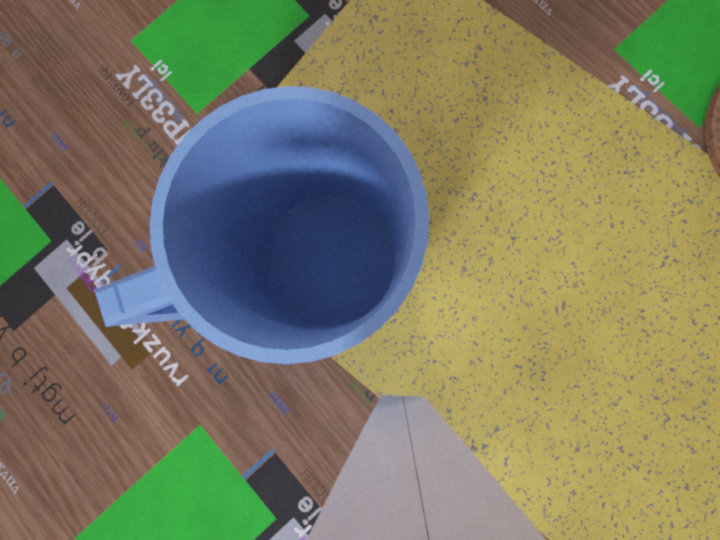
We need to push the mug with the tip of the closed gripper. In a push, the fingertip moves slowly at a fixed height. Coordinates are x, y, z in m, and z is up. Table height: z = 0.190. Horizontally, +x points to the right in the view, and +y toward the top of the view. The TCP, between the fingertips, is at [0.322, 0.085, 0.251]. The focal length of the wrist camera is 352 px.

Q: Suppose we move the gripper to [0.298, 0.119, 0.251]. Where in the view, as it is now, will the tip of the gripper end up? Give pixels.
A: [331, 303]

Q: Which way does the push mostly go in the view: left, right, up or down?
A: up

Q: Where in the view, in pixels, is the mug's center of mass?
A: [304, 254]

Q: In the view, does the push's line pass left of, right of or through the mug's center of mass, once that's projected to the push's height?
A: Through it

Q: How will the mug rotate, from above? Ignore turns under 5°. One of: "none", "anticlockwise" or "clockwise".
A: none
